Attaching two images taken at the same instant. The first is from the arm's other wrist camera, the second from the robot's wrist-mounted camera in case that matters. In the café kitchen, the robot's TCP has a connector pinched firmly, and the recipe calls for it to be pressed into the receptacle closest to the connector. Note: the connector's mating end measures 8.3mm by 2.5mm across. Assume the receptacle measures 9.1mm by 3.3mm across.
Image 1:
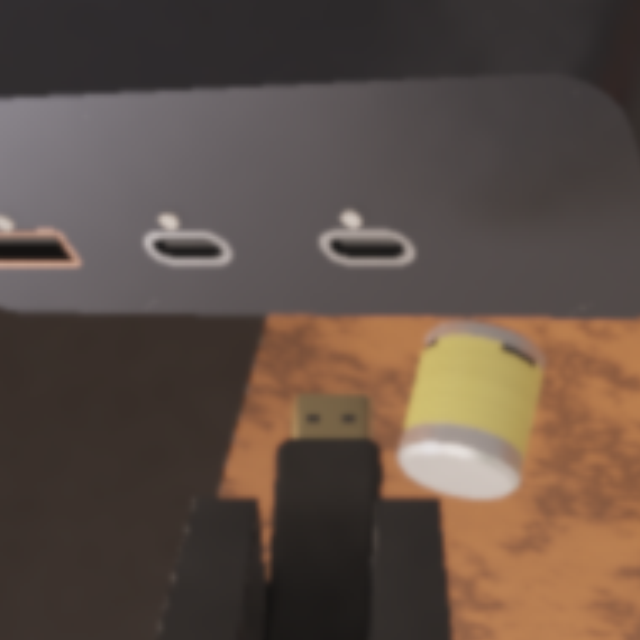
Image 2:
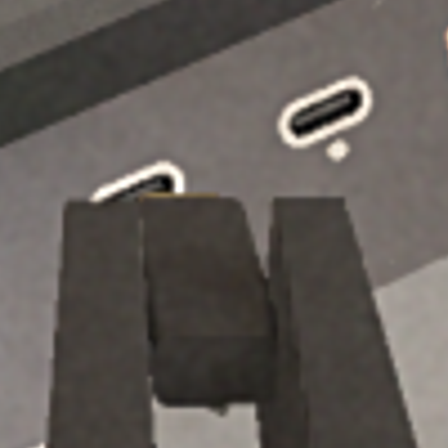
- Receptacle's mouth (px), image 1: (367, 247)
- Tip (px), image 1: (332, 399)
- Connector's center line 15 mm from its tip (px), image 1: (327, 522)
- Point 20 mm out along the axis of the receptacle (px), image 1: (305, 395)
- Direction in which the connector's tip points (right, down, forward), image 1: [-0.01, -0.86, 0.50]
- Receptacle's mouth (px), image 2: (135, 197)
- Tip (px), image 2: (180, 204)
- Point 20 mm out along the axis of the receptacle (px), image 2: (205, 263)
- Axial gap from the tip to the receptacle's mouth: 16.5 mm
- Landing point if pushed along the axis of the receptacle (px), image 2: (123, 153)
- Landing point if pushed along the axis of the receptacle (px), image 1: (380, 280)
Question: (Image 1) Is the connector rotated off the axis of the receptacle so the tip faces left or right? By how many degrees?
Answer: 15.6° left
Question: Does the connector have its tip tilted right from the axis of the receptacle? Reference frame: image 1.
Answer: No
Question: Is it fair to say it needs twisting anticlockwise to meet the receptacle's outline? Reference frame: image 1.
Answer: Yes
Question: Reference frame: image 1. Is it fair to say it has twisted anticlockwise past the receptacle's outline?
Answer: No
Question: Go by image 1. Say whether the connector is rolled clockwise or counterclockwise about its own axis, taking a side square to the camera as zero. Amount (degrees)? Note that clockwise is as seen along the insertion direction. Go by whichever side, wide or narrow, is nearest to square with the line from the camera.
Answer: 4.8° counterclockwise
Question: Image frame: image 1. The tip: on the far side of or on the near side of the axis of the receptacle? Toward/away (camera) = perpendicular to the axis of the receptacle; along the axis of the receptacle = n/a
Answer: Far side
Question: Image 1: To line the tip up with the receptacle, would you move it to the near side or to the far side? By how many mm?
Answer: 4.3 mm to the near side
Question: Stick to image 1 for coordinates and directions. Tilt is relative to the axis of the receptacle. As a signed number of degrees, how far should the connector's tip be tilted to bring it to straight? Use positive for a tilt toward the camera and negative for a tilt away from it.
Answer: +5.0°
